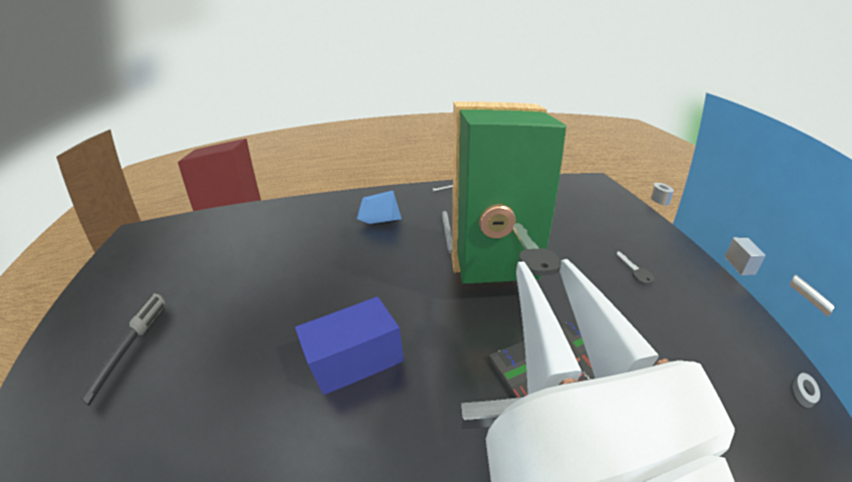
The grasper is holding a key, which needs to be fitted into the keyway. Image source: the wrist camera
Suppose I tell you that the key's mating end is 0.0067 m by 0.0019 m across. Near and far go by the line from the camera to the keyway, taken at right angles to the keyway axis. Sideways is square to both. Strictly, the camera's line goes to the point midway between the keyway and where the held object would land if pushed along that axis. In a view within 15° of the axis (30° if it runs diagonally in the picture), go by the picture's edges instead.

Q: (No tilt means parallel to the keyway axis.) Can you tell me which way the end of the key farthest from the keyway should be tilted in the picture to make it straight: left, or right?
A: Left
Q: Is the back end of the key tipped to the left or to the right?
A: right
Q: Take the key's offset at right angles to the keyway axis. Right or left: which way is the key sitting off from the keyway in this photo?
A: right
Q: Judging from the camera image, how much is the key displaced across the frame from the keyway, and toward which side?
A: 10 mm toward the right
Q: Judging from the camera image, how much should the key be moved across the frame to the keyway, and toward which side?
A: 10 mm toward the left
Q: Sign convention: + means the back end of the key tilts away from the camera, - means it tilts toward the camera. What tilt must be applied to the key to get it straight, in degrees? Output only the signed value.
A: +2
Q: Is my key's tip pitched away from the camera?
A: Yes.
